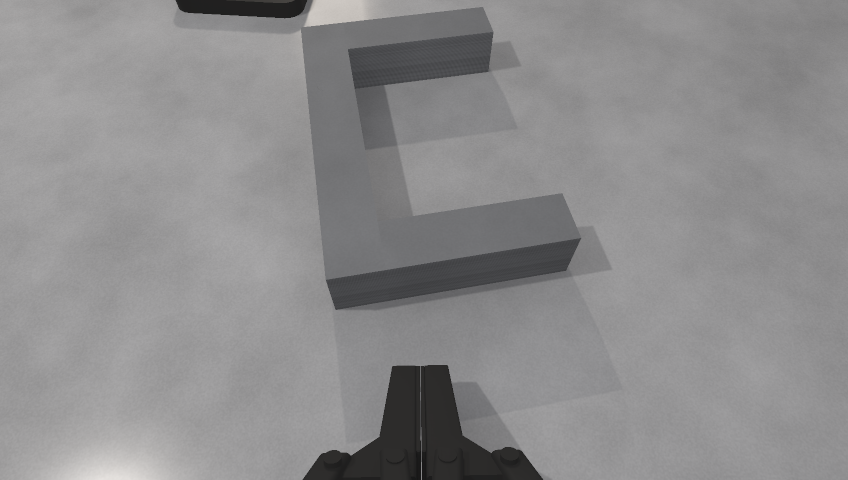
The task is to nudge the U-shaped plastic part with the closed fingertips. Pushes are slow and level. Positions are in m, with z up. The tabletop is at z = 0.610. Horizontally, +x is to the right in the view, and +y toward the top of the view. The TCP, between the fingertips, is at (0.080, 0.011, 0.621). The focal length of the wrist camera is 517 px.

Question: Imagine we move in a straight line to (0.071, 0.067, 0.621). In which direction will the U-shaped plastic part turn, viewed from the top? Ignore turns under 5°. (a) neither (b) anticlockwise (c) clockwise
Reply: a

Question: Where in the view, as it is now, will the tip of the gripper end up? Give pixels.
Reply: (396, 235)
